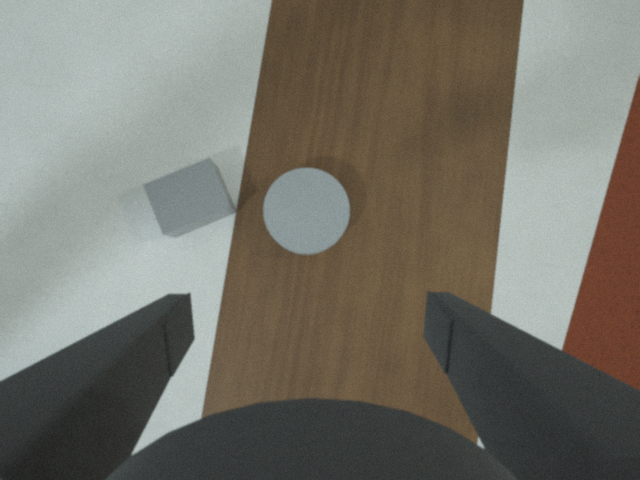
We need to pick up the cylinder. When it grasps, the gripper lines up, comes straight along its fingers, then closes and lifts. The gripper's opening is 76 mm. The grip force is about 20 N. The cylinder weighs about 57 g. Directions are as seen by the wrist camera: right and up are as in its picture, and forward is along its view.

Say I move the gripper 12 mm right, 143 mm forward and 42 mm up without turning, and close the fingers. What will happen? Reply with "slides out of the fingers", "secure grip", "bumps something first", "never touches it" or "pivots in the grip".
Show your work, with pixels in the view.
Open fingertips: (279, 216) and (384, 216)
Their height above the table: 14 mm
Way in: a finger hits the cylinder at (277, 230).
Answer: bumps something first
